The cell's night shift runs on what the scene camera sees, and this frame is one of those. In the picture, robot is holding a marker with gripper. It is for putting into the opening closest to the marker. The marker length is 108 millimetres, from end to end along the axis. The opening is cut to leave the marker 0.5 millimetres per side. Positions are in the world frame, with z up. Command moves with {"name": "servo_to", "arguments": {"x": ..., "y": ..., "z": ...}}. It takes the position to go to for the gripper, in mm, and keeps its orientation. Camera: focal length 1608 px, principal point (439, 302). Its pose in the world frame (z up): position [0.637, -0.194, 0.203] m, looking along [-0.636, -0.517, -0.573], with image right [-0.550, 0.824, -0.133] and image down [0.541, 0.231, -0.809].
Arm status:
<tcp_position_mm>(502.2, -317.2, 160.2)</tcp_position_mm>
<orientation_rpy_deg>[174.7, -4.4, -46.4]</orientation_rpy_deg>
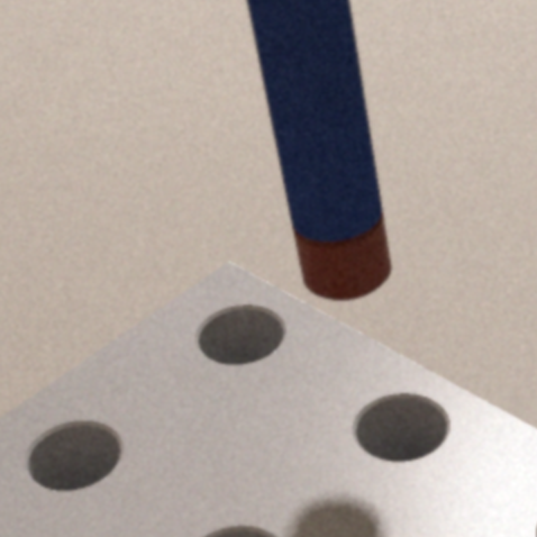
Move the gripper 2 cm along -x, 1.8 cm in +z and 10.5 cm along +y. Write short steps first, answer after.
Now at (502.2, -317.2, 160.2)
Move by (-20.0, 105.0, 18.0)
x: 502.2 - 20.0 = 482.2
y: -317.2 + 105.0 = -212.2
z: 160.2 + 18.0 = 178.2
So: {"name": "servo_to", "arguments": {"x": 482.2, "y": -212.2, "z": 178.2}}
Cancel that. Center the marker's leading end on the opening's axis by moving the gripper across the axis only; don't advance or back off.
{"name": "servo_to", "arguments": {"x": 501.9, "y": -310.3, "z": 159.4}}
